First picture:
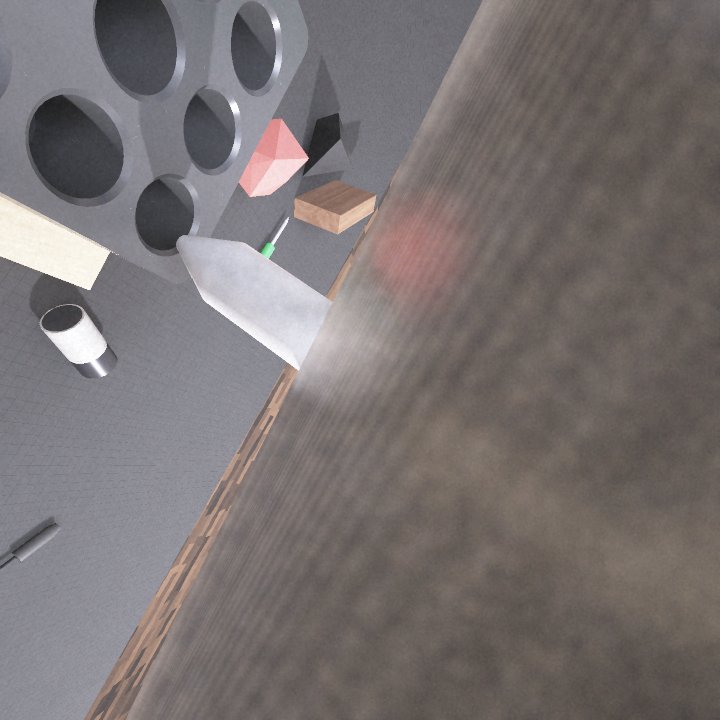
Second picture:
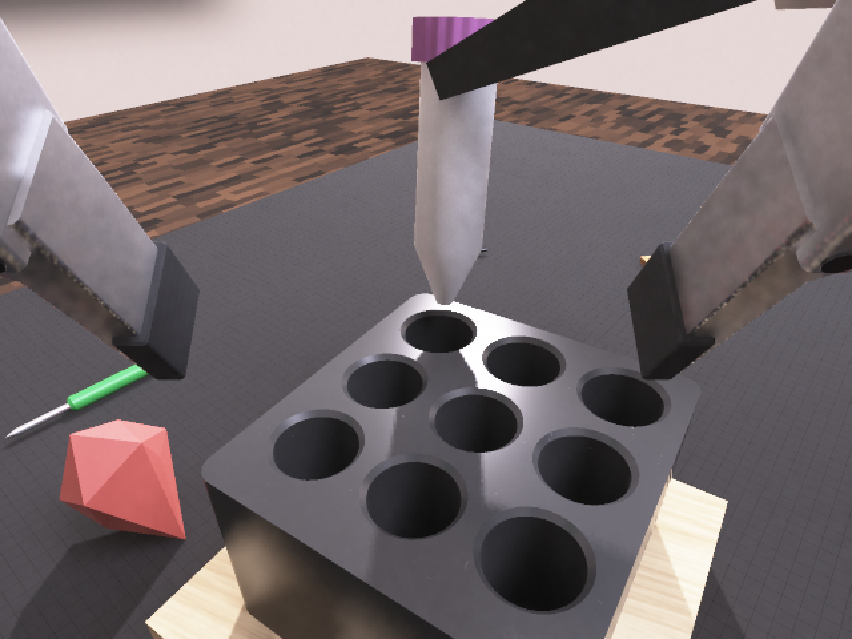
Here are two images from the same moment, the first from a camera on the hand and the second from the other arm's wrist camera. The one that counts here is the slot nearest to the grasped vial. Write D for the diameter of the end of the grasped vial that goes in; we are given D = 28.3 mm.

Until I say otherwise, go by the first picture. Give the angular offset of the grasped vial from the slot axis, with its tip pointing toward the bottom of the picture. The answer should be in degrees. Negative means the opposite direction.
-9
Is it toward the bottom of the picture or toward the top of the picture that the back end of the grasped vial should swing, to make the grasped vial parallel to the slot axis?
up
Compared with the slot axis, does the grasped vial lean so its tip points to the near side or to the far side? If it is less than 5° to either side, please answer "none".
none
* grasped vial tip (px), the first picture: (183, 242)
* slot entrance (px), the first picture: (170, 217)
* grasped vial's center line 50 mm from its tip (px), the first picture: (274, 307)
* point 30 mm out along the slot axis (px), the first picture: (227, 242)
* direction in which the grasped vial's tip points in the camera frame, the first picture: [-0.80, -0.56, 0.21]
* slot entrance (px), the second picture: (438, 329)
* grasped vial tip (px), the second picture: (444, 301)
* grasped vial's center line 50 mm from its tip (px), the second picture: (451, 186)
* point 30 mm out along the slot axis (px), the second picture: (439, 269)
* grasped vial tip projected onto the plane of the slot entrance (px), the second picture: (444, 320)
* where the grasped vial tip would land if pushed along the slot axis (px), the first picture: (165, 234)
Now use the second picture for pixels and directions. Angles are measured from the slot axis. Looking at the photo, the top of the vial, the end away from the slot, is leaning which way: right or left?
right
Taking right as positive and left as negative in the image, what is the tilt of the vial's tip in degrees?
-3°
